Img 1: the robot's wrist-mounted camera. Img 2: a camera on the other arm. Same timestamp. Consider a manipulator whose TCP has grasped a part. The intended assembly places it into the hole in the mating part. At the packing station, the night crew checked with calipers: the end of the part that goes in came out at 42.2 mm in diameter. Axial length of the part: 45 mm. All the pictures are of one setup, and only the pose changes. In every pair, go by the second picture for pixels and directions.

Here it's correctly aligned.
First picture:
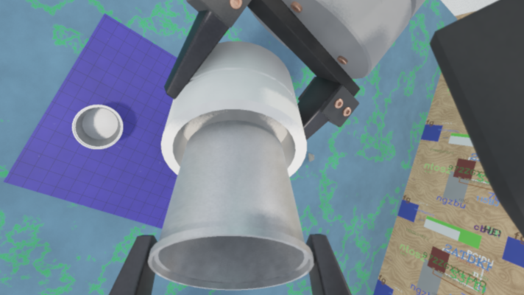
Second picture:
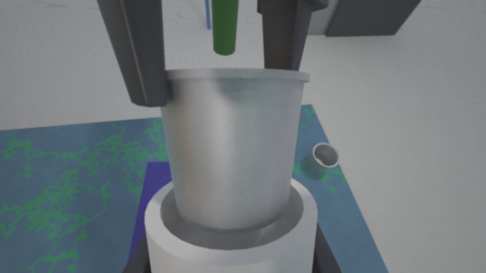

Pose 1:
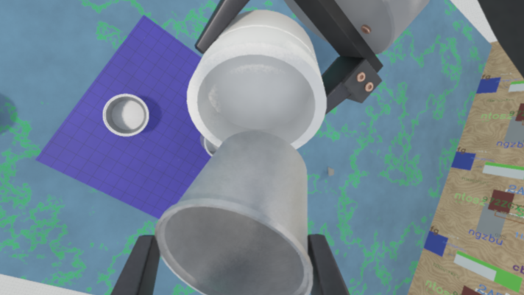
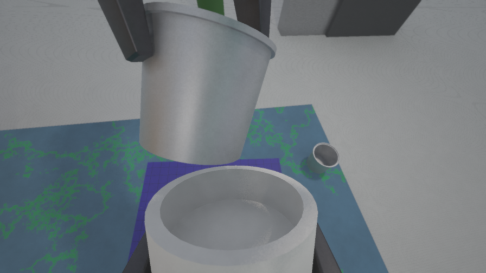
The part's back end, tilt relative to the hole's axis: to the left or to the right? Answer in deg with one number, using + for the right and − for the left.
13
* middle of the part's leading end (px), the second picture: [193, 144]
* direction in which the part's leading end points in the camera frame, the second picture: [-0.22, 0.95, 0.21]
